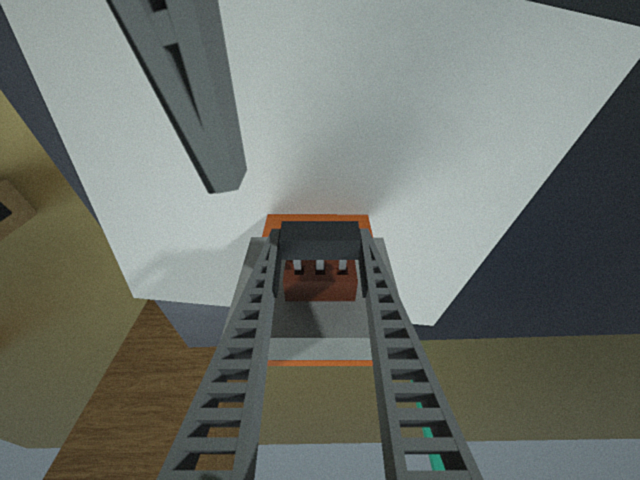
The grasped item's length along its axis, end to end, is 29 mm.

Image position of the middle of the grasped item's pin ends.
(319, 266)

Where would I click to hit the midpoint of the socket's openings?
(320, 270)

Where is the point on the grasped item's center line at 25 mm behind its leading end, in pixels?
(319, 236)

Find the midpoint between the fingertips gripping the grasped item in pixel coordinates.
(320, 233)

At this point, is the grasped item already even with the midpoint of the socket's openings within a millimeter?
No

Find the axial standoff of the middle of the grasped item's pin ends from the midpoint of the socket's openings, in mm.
5 mm

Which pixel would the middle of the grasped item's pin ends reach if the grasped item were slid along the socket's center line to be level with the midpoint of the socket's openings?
(319, 273)

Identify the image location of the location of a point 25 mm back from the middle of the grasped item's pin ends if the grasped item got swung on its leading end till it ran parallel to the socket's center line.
(320, 231)

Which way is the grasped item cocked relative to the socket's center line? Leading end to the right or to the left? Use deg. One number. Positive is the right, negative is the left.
0

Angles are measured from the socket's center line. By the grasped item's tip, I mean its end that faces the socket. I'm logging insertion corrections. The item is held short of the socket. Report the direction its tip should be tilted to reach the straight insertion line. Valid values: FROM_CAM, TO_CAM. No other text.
TO_CAM

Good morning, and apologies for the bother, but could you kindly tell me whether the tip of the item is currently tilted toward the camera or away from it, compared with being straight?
Away

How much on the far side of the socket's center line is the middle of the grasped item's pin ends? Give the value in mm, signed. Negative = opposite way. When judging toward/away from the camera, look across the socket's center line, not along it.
-3

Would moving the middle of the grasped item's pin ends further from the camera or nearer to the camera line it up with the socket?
Further
